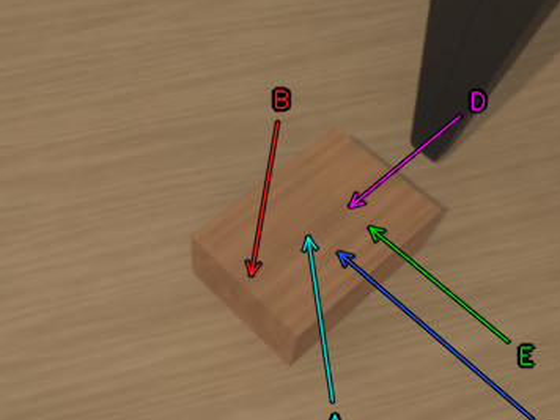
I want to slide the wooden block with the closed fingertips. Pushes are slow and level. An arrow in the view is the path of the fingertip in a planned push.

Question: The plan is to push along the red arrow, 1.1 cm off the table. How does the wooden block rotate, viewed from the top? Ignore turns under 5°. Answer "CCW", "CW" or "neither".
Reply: CCW

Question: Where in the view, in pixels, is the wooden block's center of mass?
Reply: (312, 242)

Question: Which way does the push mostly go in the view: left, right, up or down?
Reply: down
